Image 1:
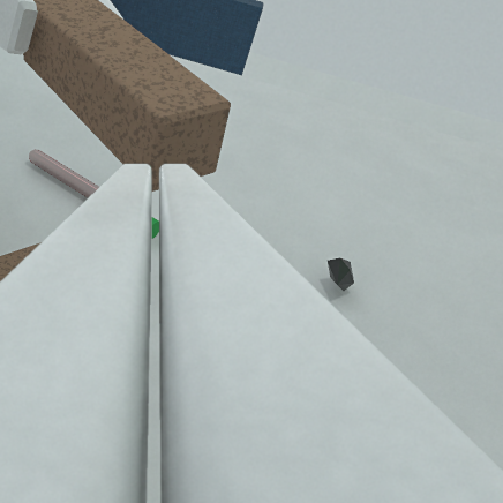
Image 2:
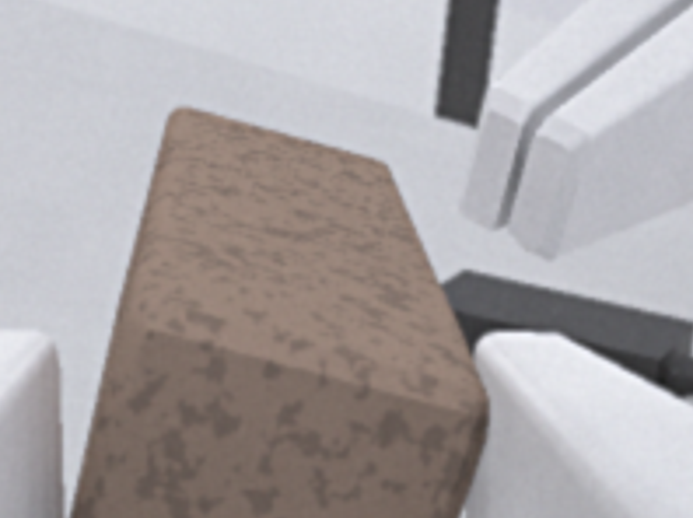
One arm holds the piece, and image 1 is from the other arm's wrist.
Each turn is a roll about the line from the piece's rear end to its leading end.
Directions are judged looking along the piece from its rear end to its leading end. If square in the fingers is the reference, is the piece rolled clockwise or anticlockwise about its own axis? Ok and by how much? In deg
clockwise, 15.5°
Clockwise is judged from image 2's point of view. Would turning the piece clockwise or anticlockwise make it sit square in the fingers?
anticlockwise
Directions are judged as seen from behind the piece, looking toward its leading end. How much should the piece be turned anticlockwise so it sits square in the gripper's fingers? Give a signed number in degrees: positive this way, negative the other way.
15.5
